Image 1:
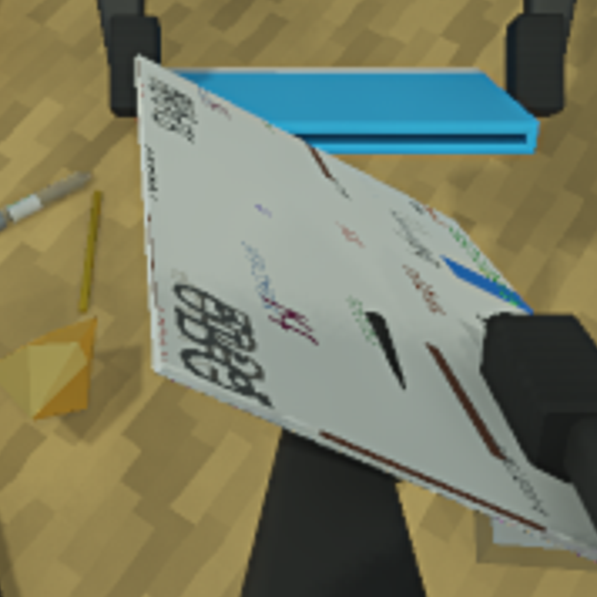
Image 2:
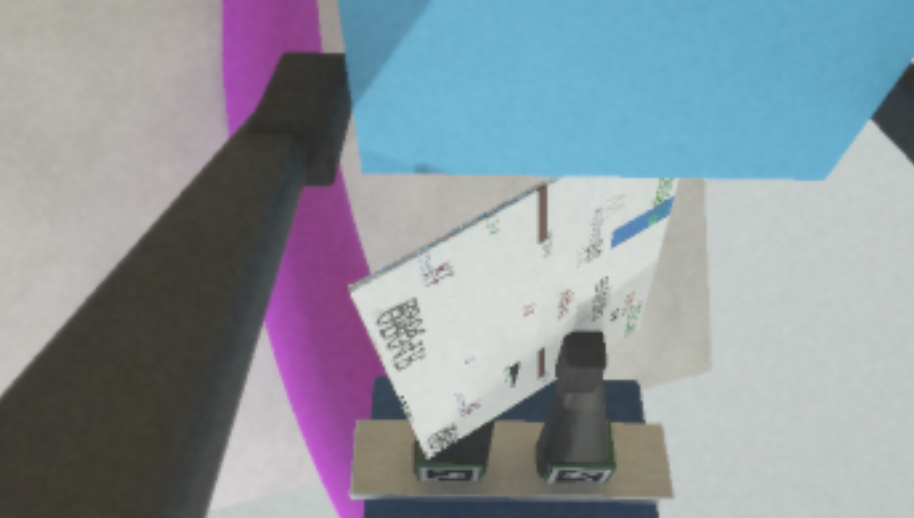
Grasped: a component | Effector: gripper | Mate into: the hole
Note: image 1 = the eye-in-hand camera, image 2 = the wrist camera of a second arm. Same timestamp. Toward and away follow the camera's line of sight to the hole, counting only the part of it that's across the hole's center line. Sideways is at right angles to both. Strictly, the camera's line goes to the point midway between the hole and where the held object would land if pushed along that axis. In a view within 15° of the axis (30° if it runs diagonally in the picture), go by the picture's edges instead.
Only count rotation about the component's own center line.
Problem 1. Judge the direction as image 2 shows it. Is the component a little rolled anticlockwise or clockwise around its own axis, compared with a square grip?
Anticlockwise

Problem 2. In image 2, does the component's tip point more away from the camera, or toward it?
Toward

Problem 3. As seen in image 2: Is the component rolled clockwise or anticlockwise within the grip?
Anticlockwise

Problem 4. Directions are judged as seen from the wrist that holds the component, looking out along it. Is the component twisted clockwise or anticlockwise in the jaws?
Clockwise
